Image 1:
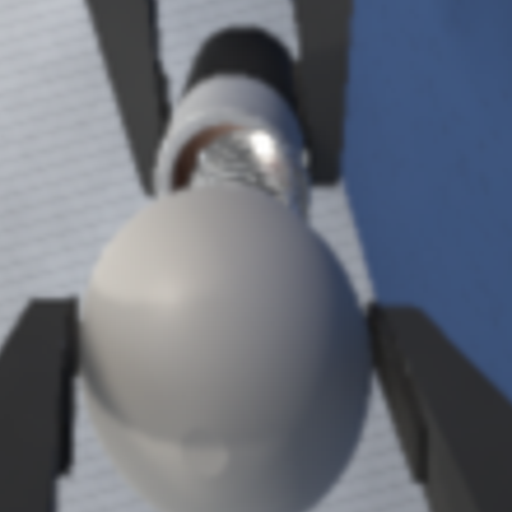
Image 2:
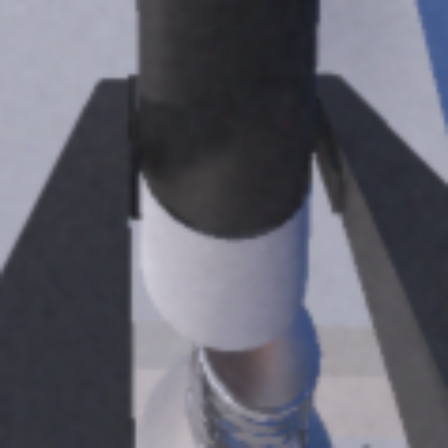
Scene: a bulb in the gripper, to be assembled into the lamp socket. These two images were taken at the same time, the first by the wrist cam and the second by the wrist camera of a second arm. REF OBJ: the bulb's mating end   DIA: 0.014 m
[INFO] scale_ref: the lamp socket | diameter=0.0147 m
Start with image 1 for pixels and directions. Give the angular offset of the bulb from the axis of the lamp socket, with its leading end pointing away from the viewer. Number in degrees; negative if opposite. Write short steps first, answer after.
If it were straight, the bulb would be seen about 20° from end-on
It's seen about 27° from end-on
Its back end leans 27 - 20 = 7° away from the viewer, so its leading end points toward the viewer
=> -7
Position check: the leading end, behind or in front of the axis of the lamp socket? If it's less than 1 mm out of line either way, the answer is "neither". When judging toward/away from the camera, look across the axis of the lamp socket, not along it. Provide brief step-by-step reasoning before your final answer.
Image 1: leading end at (252, 186), lamp socket at (228, 186)
Image 2: leading end at (258, 335), lamp socket at (223, 260)
Let g be the gap along the axis, d the offset away from image 1's camera, and s the offset to the right in image 1
s ≈ 2.8 mm
In image 1 it looks -0.6 mm out along the axis: 0.34 g + 0.94 d - 0.02 s = -0.6
In image 2 it looks 6.2 mm out along the axis: 0.6 g - 0.74 d - 0.32 s = 6.2
Solving: g = 7.7 mm, d = -3.4 mm
=> In front
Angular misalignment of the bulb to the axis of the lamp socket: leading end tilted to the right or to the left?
Right
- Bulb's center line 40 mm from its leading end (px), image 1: (208, 424)
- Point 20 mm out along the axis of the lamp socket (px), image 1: (217, 256)
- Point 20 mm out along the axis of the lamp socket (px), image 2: (222, 390)
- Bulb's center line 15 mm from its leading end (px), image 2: (245, 415)
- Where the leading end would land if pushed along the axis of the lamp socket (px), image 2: (259, 283)
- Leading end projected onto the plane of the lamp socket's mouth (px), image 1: (254, 163)
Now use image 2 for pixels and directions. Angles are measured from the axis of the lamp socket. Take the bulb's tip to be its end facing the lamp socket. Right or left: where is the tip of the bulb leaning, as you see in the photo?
right
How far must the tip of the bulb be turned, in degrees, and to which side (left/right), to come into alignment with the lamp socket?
5 degrees, left
